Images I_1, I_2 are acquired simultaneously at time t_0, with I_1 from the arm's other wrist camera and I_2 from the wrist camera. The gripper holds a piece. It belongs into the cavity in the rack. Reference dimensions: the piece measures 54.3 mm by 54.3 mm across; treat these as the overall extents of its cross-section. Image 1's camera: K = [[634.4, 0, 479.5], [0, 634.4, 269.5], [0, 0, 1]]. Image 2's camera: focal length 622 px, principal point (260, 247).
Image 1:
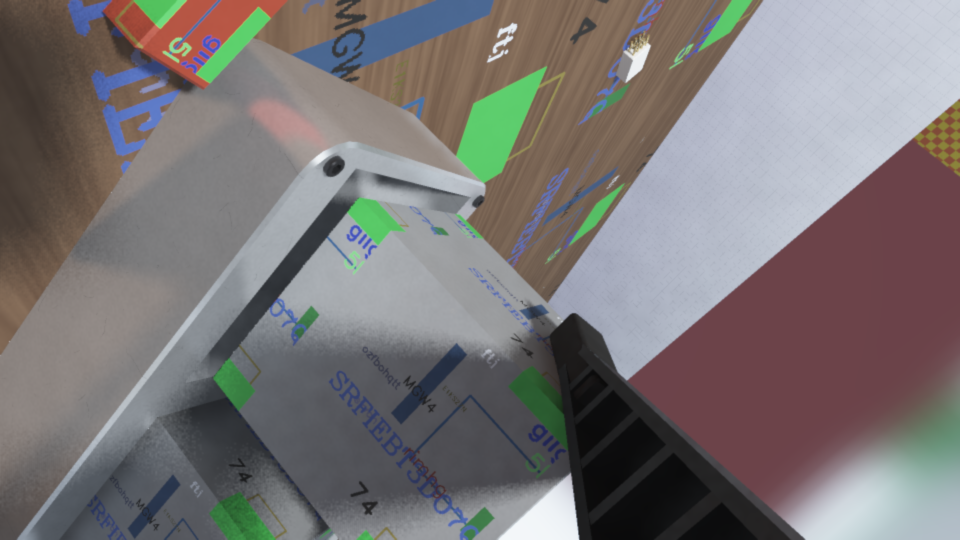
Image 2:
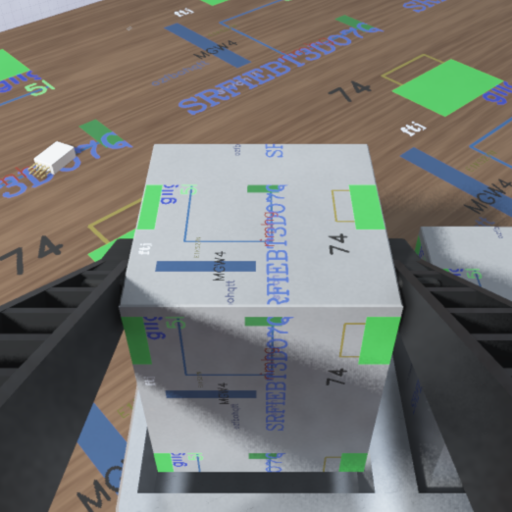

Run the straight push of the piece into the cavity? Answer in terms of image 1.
Yes. It's lined up and straight, so slide it straight in.
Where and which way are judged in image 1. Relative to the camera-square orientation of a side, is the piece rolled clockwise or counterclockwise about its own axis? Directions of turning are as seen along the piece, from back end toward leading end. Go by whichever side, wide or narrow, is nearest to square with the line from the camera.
counterclockwise
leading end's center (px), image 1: (350, 285)
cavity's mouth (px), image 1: (346, 277)
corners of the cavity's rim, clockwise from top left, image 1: (356, 168), (470, 197), (340, 346), (184, 383)
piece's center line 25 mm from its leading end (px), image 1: (414, 358)
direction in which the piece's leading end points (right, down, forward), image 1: [-0.68, -0.70, 0.23]
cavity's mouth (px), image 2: (256, 391)
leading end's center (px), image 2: (260, 385)
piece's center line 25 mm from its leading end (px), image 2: (260, 332)
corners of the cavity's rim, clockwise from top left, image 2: (163, 311), (350, 311), (375, 493), (137, 493)
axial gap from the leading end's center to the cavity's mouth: 1.7 mm
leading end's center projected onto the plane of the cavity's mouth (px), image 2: (260, 388)
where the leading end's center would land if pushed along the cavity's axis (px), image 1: (345, 281)
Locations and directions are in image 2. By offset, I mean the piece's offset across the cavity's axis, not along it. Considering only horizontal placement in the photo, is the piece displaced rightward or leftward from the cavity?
It's displaced rightward.
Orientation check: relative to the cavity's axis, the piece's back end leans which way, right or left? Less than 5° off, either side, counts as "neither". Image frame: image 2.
neither
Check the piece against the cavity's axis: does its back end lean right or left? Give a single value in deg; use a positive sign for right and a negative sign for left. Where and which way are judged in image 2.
0
